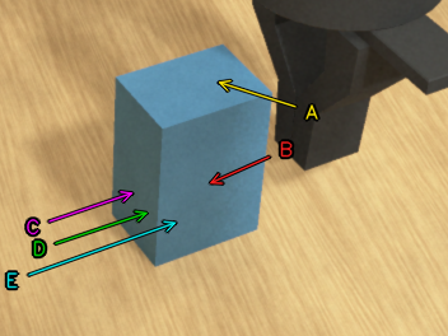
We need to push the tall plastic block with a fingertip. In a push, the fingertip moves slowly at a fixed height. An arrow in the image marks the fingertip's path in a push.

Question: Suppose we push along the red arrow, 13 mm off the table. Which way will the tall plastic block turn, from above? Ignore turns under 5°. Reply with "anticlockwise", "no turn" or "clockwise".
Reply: no turn

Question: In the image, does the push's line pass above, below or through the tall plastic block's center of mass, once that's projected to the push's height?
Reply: Through it

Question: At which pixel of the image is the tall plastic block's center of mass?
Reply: (188, 155)

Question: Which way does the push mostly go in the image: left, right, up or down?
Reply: left
